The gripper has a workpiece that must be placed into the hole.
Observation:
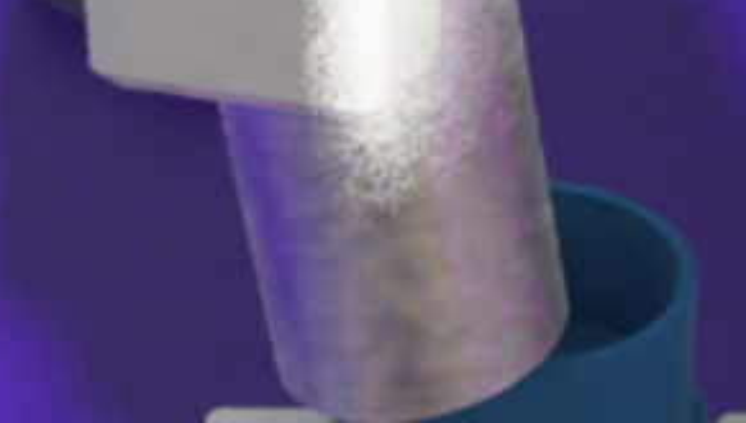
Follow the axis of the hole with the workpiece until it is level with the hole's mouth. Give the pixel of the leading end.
(423, 351)

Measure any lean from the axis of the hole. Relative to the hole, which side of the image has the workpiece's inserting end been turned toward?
Right

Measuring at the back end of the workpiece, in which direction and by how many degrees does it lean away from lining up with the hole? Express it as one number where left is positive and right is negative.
+9.4°

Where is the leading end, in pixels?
(423, 328)

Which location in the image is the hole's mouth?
(530, 265)

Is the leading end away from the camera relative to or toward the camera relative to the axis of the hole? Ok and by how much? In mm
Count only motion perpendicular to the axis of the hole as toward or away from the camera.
Toward, 10 mm

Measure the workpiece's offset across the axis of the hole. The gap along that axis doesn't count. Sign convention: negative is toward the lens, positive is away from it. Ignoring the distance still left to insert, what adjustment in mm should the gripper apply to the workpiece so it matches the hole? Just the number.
10

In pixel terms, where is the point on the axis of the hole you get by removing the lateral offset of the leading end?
(530, 243)

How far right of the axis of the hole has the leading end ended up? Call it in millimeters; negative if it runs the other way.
-7

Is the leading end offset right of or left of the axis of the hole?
Left

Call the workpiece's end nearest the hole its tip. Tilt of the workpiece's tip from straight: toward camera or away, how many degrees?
Toward, 2.4°

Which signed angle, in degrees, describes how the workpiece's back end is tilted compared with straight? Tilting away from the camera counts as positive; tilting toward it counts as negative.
+2.4°

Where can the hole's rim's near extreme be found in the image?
(535, 358)
